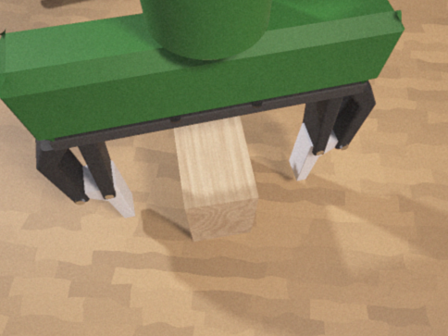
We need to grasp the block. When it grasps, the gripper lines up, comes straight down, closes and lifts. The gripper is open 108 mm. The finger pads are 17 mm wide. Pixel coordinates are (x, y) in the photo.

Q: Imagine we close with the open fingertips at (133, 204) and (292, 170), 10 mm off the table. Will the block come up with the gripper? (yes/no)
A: yes
